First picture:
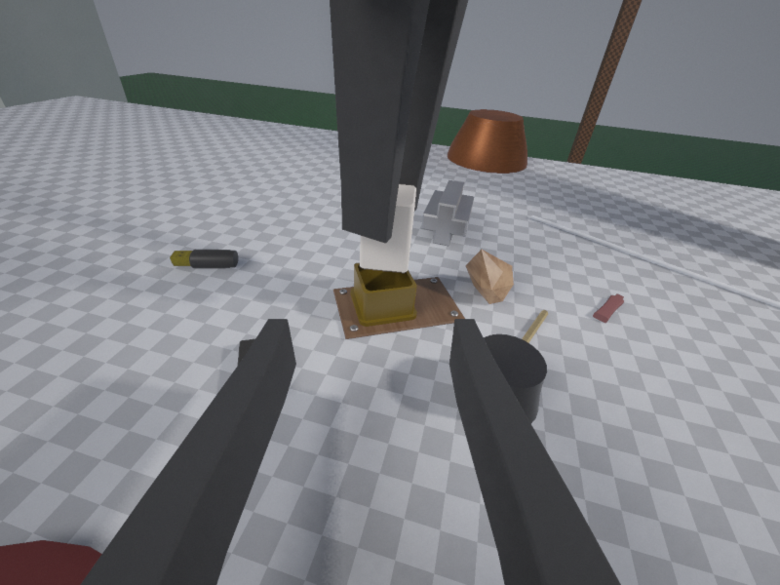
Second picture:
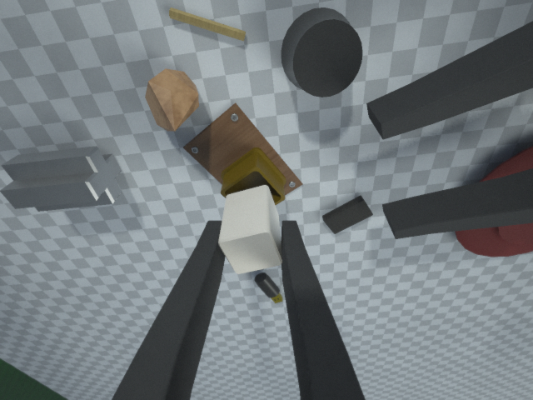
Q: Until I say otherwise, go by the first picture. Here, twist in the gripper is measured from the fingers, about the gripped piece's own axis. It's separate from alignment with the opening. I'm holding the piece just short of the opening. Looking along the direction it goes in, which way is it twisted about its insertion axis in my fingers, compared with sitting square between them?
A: Counterclockwise
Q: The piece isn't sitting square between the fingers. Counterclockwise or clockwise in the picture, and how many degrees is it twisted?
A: Counterclockwise, 17°
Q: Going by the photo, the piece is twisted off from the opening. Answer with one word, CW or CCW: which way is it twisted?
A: CW
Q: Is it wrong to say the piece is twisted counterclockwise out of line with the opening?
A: Yes
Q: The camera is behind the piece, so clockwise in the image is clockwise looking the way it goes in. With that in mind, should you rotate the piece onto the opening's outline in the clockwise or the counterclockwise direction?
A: Rotate it in the counterclockwise direction.
